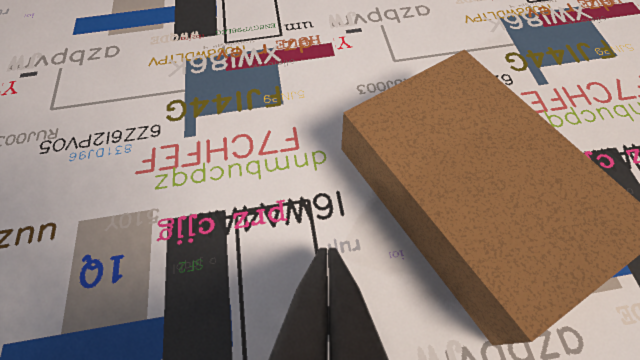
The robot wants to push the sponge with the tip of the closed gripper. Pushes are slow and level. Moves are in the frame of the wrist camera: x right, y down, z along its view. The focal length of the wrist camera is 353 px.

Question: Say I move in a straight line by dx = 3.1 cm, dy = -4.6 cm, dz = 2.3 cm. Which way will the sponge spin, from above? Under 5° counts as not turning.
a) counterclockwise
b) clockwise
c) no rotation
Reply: b

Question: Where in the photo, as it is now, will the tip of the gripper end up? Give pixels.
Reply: [399, 140]

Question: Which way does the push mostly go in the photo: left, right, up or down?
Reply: up

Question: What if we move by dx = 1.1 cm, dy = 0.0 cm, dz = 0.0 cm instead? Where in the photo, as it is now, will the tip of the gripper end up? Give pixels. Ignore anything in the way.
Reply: [358, 258]
